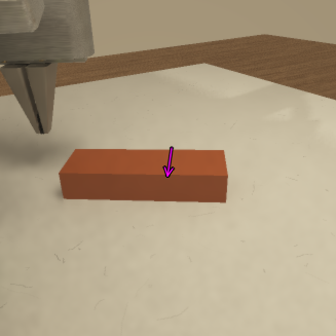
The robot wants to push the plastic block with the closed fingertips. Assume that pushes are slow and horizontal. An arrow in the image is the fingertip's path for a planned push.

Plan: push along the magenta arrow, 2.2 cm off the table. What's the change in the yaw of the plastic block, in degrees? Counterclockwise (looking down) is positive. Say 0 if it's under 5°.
-33
